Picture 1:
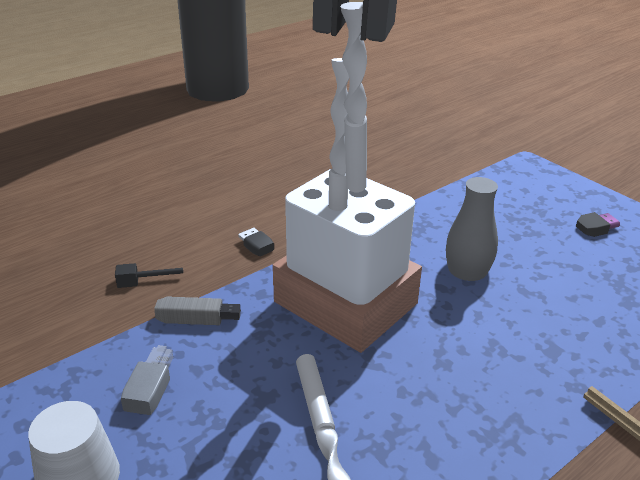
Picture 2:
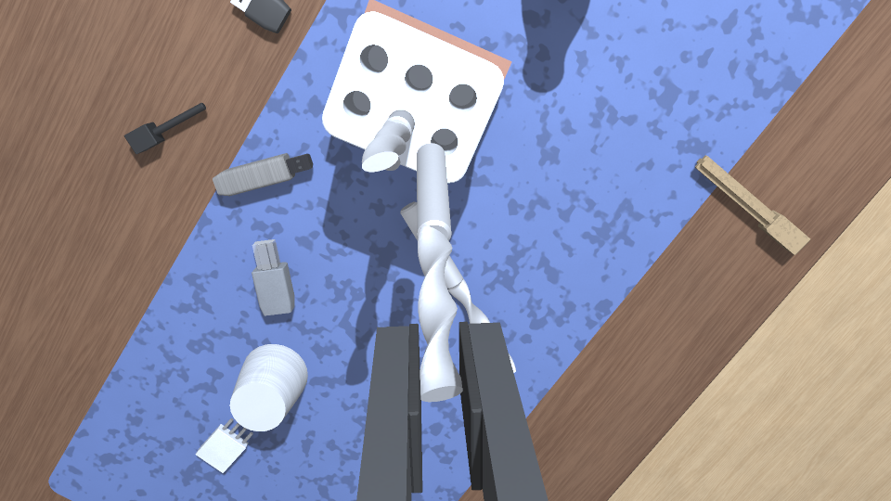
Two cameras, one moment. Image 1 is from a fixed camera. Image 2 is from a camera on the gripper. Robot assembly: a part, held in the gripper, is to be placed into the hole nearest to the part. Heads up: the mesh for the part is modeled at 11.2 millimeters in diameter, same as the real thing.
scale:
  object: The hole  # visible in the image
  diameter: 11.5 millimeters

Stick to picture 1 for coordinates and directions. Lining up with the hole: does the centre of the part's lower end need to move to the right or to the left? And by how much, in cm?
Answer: Right, 0.5 cm

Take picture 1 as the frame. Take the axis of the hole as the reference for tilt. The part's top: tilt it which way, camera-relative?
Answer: Away from the camera.

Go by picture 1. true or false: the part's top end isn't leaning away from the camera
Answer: true
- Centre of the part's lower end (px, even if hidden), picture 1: (356, 185)
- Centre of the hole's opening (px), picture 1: (364, 217)
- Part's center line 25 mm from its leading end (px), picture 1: (356, 155)
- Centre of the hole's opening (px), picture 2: (444, 142)
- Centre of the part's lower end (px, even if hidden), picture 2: (430, 154)
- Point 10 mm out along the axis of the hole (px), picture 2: (444, 145)
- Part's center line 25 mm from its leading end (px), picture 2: (432, 189)
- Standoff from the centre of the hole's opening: 2.1 cm
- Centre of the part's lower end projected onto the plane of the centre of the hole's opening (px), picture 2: (432, 145)
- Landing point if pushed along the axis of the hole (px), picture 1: (355, 217)

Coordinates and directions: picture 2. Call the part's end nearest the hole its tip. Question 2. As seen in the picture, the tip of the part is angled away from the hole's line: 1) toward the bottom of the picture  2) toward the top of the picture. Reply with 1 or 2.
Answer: 2

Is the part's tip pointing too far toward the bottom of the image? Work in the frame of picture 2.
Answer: No

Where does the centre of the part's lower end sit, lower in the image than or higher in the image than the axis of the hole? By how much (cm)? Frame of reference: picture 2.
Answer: Lower, 0.2 cm

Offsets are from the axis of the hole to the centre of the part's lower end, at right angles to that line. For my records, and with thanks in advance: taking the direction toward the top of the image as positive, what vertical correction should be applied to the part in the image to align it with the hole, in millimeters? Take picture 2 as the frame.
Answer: +2 mm
